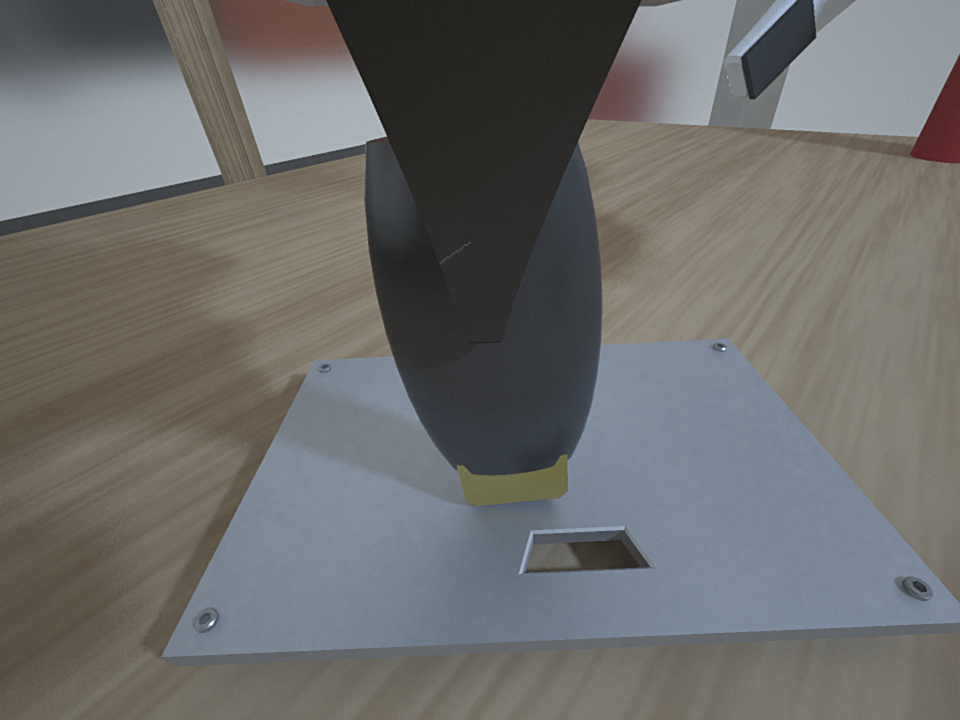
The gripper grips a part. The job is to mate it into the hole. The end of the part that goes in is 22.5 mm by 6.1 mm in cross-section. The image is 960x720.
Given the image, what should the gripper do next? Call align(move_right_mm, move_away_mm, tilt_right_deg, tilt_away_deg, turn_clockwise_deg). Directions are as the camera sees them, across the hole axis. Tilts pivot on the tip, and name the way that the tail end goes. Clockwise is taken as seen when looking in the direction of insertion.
align(14.7, -10.6, 4, 1, 0)

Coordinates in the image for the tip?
(516, 492)

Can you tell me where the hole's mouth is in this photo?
(582, 548)

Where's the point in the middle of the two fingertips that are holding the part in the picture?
(482, 312)

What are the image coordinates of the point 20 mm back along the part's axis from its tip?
(508, 431)

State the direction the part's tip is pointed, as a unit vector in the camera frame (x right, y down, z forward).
[0.13, 0.81, 0.58]

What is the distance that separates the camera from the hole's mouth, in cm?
9.7 cm

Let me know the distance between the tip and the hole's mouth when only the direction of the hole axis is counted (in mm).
1.4

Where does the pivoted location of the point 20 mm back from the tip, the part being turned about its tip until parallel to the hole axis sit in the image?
(515, 431)
